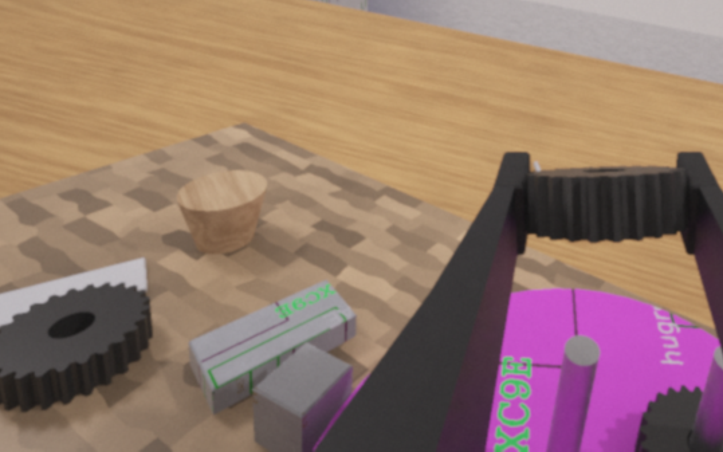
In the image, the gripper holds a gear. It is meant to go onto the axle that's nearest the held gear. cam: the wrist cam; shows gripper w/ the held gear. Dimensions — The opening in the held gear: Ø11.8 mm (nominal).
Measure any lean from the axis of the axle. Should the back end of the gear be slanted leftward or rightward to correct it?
It should be slanted rightward.
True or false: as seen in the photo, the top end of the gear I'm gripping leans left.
True
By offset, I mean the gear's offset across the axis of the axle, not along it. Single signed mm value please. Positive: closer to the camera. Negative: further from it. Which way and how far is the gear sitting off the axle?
1.9
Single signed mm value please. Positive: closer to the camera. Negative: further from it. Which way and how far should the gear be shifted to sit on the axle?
-1.9
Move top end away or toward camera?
toward
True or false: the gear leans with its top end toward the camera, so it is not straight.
False
